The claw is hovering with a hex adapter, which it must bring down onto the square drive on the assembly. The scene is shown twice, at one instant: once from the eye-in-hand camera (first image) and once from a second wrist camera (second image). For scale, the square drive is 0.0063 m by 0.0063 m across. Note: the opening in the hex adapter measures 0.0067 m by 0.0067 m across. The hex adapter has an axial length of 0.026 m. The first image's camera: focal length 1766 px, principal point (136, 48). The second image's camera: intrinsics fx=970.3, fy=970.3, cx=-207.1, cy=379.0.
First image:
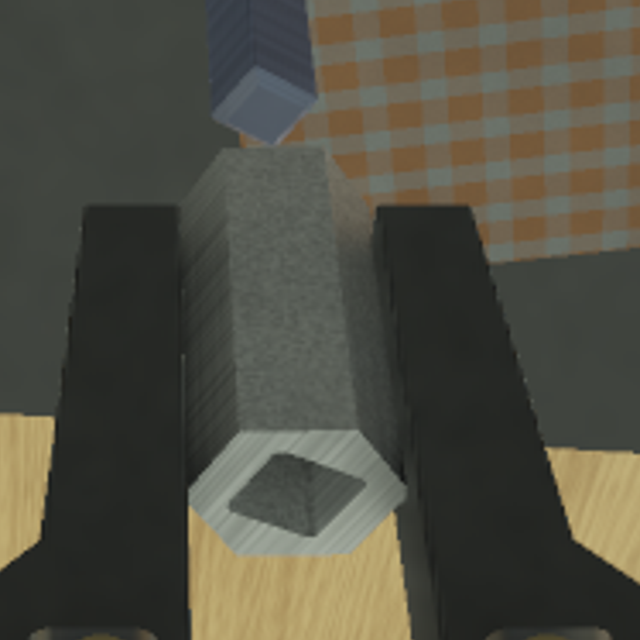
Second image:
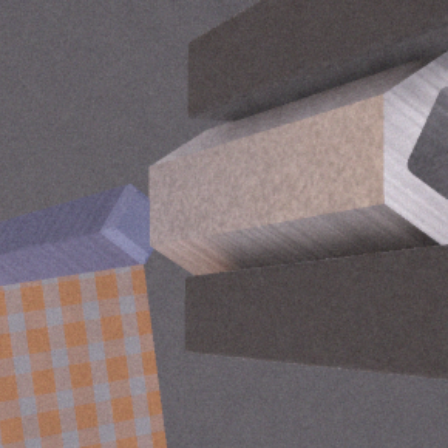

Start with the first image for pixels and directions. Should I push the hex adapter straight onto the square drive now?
Not yet. Roll the hex adapter 4° clockwise, as seen from its tail end. Then guide it straight on.
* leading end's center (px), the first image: (271, 207)
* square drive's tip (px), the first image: (265, 116)
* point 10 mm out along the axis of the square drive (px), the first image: (272, 204)
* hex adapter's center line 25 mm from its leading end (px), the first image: (295, 482)
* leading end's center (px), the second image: (205, 207)
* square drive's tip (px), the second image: (141, 222)
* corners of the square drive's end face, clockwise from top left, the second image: (135, 187), (171, 216), (148, 257), (111, 229)
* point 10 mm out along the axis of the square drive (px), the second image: (205, 208)
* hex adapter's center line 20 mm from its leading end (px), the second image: (384, 167)
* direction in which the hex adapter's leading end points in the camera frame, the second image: [-0.25, -0.02, 0.97]
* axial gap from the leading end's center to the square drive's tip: 10.2 mm
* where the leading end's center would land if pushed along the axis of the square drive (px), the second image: (141, 222)
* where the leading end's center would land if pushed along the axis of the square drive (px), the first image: (264, 116)
